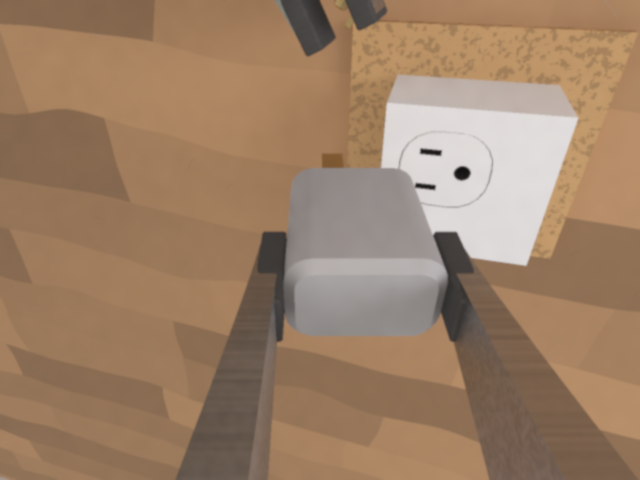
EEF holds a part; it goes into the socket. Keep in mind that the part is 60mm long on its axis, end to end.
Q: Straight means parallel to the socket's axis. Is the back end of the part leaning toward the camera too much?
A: Yes
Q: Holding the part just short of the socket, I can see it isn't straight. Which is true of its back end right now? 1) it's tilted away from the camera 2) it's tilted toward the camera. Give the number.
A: 2
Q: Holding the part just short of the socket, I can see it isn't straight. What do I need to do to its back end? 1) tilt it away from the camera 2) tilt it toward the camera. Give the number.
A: 1
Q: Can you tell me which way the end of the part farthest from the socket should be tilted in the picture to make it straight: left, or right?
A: Left
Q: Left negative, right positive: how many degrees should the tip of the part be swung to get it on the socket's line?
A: 14.6°
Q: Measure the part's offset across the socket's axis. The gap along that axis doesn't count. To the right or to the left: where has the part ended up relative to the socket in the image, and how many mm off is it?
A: To the left, 30 mm
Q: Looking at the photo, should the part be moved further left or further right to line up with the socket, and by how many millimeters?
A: Further right, 30 mm
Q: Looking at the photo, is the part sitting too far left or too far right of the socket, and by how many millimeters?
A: Too far left, 30 mm
